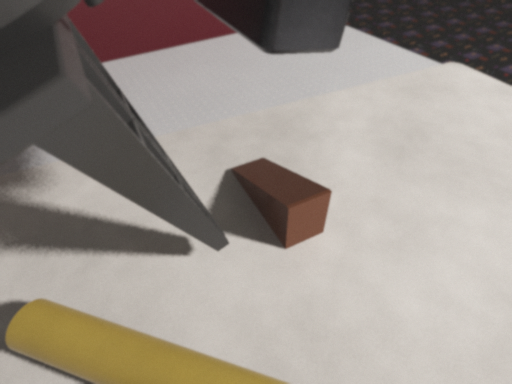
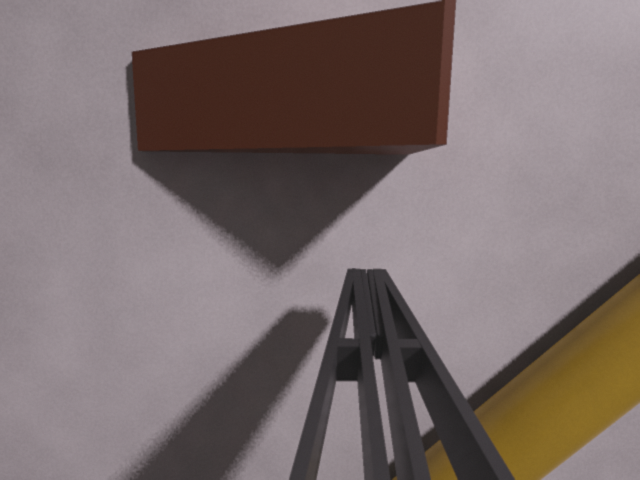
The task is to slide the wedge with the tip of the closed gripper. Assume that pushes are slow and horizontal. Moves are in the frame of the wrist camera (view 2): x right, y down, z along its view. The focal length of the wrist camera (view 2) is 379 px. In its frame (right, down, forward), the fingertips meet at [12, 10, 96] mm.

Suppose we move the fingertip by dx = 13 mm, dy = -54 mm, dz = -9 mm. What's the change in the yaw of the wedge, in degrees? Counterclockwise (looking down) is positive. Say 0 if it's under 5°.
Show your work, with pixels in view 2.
The push goes from [365, 280] to [428, 48].
In view 2, it goes mostly up.
The center of mass is at [311, 97].
The push's line passes right of the center of mass.
Pushing up, right of the center of mass, turns it counterclockwise.
Answer: 36
